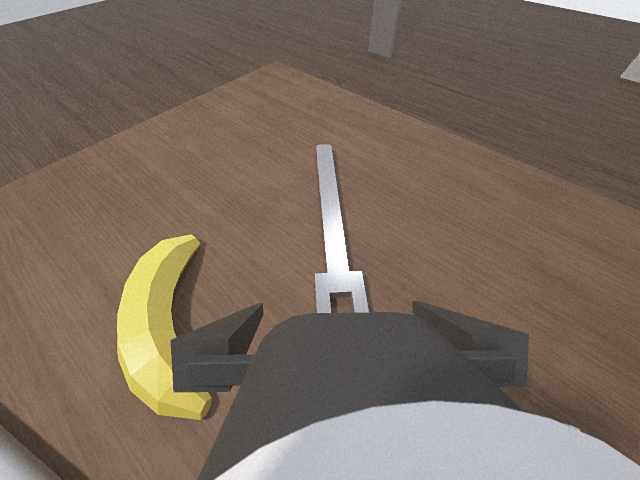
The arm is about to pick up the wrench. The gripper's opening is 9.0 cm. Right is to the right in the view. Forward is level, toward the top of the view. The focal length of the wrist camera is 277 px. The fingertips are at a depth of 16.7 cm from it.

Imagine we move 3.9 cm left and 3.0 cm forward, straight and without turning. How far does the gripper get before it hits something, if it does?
All the way

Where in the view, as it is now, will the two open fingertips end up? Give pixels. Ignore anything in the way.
[210, 265] and [345, 264]

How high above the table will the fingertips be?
3.4 cm
